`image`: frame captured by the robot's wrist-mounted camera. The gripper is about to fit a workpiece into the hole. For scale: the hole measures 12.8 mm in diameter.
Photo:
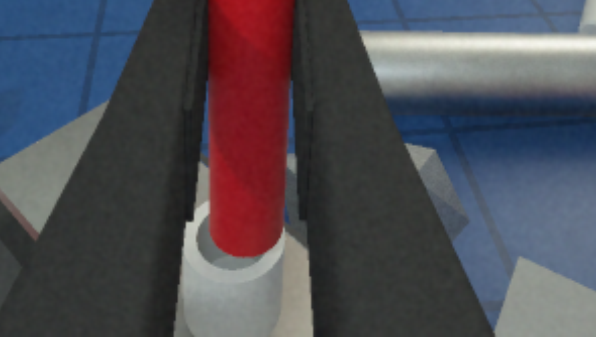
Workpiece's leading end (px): (246, 224)
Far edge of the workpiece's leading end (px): (246, 194)
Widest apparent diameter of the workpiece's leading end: 74 px
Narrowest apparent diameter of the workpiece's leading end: 63 px
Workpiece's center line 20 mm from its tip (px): (248, 133)
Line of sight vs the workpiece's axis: 40°
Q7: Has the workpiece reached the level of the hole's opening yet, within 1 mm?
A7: No
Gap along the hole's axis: 3.2 mm
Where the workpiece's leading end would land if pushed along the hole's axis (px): (246, 238)
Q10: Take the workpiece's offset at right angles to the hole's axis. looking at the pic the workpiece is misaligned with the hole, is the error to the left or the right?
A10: to the right
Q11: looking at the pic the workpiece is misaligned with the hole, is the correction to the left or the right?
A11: to the left
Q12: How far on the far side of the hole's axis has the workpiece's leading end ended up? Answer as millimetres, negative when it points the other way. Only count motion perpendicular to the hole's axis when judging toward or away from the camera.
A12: -0.5
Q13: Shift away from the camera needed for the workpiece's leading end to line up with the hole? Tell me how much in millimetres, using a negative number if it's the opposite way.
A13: 0.5
